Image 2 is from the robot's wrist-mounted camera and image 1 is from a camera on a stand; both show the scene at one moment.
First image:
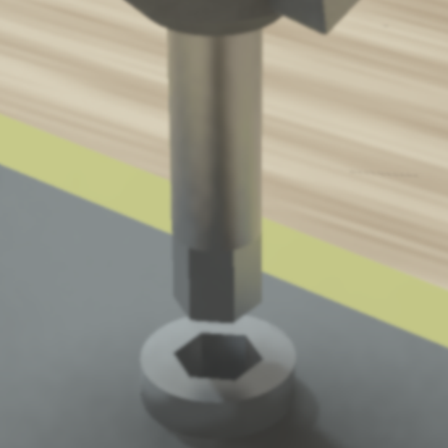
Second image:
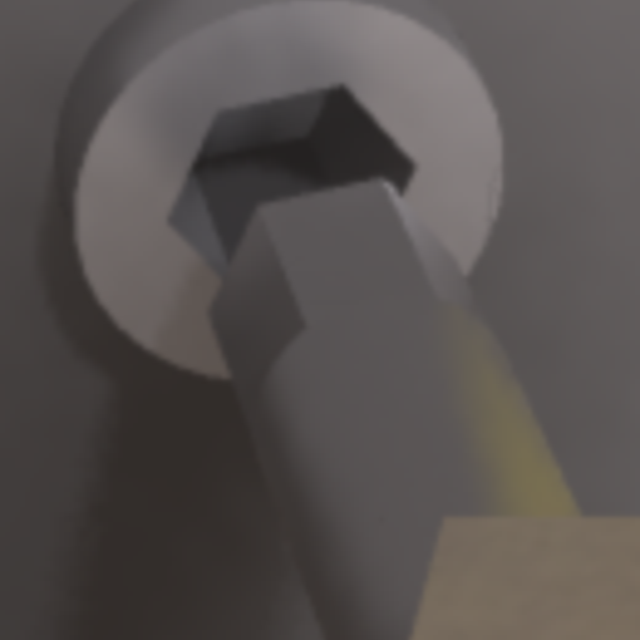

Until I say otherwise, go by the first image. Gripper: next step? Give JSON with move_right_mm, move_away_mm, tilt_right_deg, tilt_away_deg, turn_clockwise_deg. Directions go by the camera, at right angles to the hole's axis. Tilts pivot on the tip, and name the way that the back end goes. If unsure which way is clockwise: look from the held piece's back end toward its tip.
{"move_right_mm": 0.0, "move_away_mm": -0.1, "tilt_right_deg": 0, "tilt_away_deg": 0, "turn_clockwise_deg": 0}
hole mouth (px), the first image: (218, 356)
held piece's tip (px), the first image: (217, 304)
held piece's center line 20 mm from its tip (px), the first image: (216, 148)
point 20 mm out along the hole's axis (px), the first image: (217, 205)
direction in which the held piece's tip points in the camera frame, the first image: [-0.03, 0.87, 0.49]
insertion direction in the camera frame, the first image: [-0.03, 0.87, 0.49]
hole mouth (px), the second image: (292, 193)
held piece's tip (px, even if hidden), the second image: (329, 277)
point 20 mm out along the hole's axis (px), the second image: (400, 454)
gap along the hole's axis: 7.0 mm
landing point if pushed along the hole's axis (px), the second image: (293, 191)
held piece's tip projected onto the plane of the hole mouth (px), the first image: (217, 355)
